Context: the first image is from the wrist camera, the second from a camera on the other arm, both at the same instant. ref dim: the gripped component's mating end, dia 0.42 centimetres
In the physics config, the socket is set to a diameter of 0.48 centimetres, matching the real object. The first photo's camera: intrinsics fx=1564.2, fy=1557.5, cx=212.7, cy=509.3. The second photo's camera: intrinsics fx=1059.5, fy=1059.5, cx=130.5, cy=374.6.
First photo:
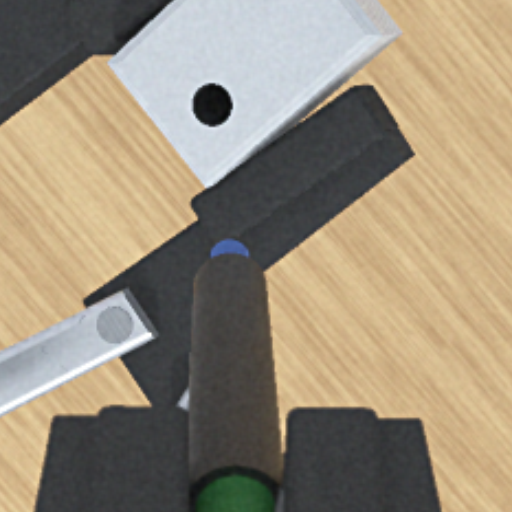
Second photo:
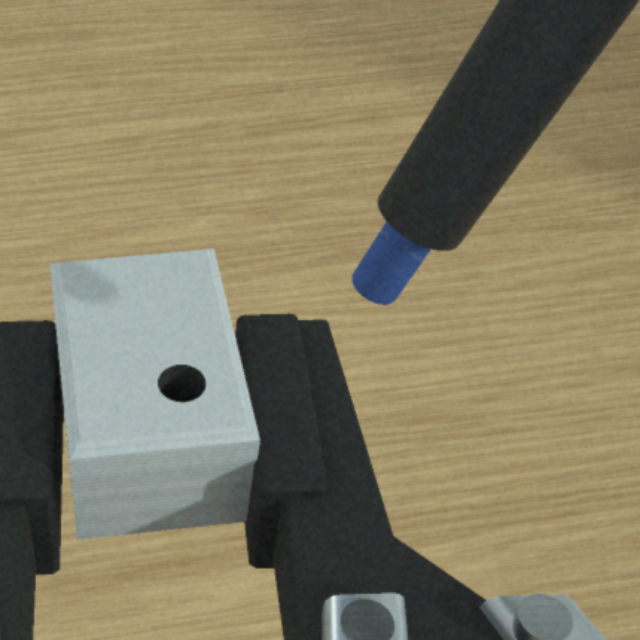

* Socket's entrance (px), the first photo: (212, 105)
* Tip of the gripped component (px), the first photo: (229, 257)
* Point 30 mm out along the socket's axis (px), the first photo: (129, 124)
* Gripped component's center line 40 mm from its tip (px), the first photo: (234, 441)
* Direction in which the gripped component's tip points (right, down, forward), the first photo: [0.00, -0.52, 0.85]
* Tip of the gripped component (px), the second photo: (373, 287)
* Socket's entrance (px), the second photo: (181, 383)
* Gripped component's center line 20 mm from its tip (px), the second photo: (507, 89)
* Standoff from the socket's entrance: 16.3 mm
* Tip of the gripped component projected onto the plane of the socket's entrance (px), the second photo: (344, 405)
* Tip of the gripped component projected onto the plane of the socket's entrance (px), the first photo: (265, 236)
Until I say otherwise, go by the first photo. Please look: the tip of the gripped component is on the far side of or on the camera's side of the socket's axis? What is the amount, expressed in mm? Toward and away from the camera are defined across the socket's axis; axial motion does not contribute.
Camera's side, 0.2 mm
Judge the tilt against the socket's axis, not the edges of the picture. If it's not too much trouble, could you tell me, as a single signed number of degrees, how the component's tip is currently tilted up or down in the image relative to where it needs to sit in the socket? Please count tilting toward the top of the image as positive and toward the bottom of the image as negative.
+18.3°
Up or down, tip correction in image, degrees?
Down 18.3°
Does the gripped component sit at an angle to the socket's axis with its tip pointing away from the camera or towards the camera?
Away
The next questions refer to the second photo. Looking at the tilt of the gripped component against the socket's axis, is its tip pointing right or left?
Left
